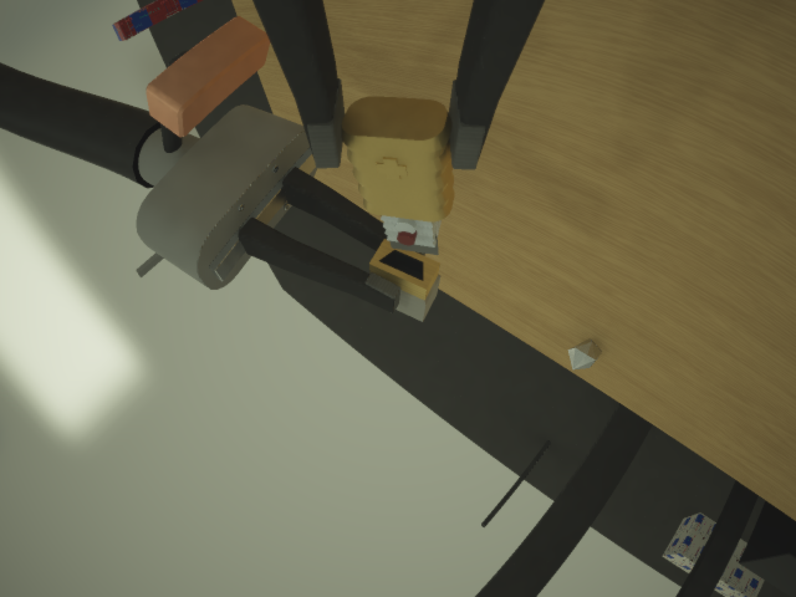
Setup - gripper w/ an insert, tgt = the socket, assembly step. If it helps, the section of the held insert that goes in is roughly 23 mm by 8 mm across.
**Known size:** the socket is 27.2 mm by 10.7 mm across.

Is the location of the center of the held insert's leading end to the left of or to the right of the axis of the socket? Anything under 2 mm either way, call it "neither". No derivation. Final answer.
right
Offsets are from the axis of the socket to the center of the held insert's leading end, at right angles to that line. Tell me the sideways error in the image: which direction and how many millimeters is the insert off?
Right, 5.4 mm
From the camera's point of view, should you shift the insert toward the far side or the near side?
The far side
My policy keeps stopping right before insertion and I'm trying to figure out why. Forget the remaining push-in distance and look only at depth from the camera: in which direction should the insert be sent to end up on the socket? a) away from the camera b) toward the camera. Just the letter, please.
a
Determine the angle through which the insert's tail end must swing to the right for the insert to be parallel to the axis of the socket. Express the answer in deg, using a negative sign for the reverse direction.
7.7
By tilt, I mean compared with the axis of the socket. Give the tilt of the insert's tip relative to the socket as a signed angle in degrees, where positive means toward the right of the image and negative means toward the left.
+7.7°
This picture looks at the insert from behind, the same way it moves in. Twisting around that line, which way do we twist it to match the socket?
Clockwise.
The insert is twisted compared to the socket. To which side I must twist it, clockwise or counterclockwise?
Clockwise
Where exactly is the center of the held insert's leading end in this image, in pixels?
(416, 245)
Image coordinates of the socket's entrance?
(404, 263)
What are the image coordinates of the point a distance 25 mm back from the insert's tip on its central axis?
(411, 215)
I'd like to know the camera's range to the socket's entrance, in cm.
22.7 cm
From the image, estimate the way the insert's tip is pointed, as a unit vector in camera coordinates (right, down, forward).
[0.13, 0.39, 0.91]
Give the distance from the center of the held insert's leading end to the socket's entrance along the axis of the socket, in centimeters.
2.88
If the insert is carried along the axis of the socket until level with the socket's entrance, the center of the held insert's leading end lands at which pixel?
(414, 273)
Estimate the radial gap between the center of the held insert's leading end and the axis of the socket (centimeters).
0.78
